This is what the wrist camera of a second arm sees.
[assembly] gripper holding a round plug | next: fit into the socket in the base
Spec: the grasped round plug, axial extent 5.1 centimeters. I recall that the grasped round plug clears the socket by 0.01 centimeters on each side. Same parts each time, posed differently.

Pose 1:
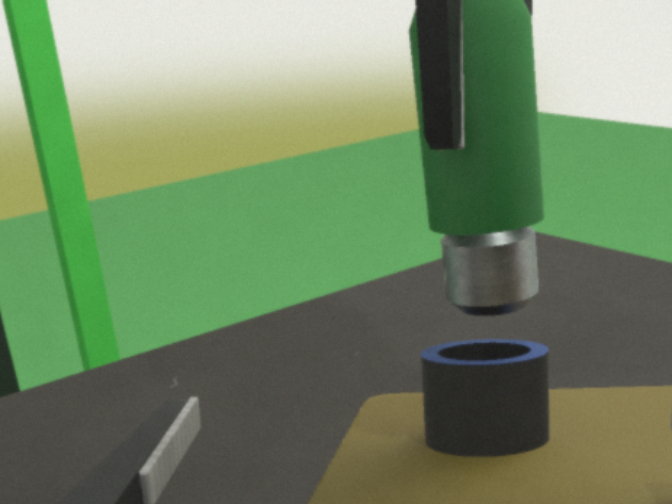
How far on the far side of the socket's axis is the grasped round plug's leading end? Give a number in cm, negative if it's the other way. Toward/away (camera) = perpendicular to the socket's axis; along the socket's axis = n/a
0.17
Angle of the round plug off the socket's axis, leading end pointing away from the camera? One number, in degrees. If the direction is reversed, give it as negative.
7
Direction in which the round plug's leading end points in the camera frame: [0.10, 0.92, 0.38]
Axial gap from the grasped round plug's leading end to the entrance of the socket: 0.71 cm

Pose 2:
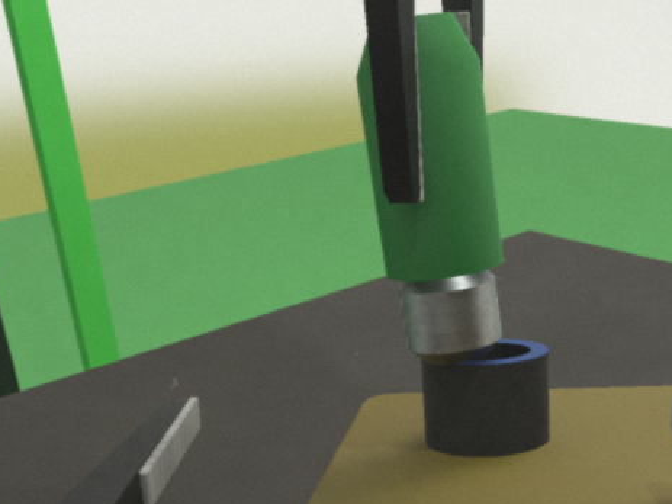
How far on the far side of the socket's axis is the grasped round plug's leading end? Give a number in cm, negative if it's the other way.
-0.54
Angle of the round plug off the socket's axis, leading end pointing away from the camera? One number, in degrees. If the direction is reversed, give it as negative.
3
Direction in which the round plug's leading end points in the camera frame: [0.14, 0.94, 0.32]
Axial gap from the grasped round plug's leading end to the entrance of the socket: 0.07 cm

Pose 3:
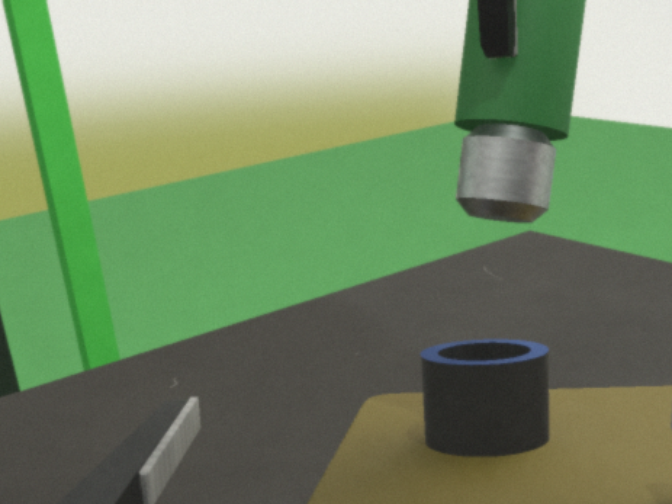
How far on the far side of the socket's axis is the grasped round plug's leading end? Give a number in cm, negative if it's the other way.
0.32
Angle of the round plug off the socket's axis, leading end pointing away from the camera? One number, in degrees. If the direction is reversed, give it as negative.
-8
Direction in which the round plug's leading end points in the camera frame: [-0.12, 0.98, 0.13]
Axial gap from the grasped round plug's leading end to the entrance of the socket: 2.11 cm

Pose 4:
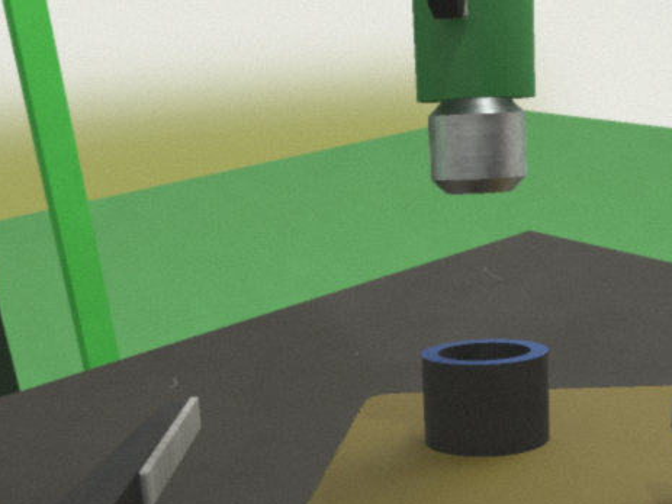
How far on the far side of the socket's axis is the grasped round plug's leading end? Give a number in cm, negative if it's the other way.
0.00
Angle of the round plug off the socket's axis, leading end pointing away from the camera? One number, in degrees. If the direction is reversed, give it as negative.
0
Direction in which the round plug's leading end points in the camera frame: [0.04, 0.96, 0.27]
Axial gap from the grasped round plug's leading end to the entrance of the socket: 2.57 cm

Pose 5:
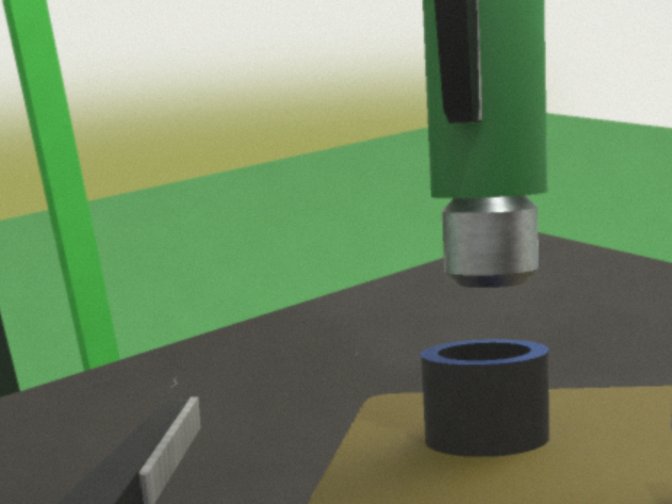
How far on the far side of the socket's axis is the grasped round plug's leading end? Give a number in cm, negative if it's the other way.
-0.05
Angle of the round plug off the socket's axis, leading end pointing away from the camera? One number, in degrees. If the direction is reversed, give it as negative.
0
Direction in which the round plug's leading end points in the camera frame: [0.04, 0.96, 0.27]
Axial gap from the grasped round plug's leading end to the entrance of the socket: 1.13 cm

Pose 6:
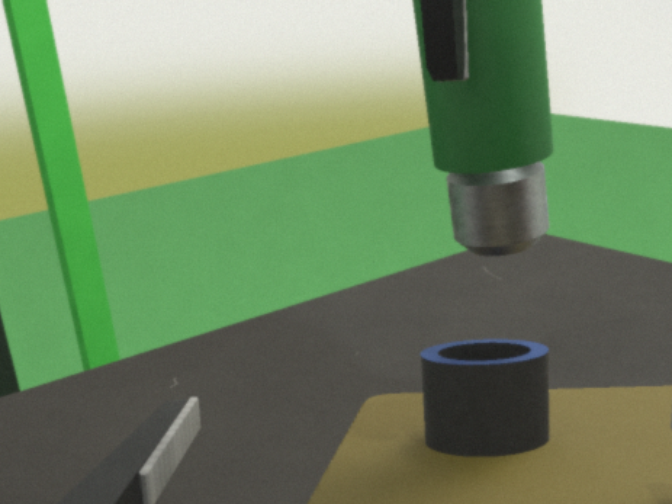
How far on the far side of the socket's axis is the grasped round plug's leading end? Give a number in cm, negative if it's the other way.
-0.14
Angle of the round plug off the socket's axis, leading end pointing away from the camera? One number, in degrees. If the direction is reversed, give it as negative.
12
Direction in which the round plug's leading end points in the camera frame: [0.13, 0.88, 0.46]
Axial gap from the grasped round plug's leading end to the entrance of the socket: 1.73 cm

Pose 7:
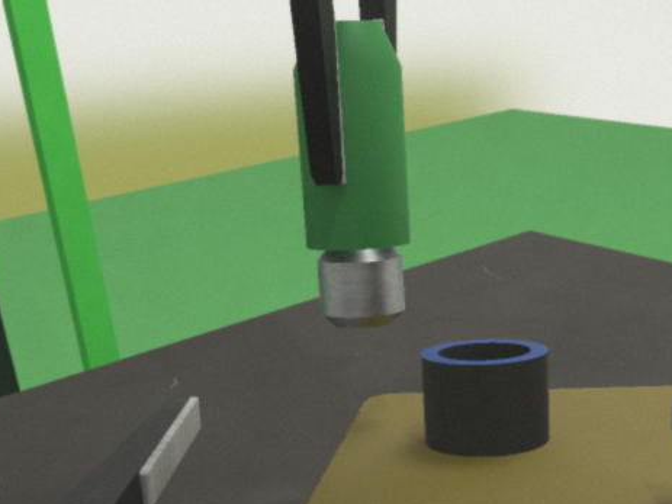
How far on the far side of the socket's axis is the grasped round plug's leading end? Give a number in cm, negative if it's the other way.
1.82
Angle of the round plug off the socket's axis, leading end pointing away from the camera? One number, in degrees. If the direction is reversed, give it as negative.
0
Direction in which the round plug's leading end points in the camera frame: [0.04, 0.96, 0.27]
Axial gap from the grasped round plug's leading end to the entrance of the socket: 0.27 cm

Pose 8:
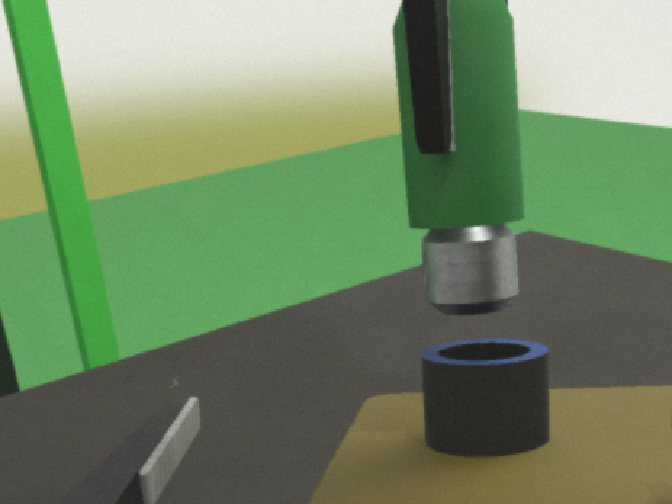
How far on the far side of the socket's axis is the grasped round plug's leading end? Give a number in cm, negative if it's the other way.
-0.03
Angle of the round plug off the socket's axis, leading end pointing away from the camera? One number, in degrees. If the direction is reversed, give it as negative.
0
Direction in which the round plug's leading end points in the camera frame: [0.08, 0.96, 0.28]
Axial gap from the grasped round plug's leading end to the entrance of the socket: 0.71 cm
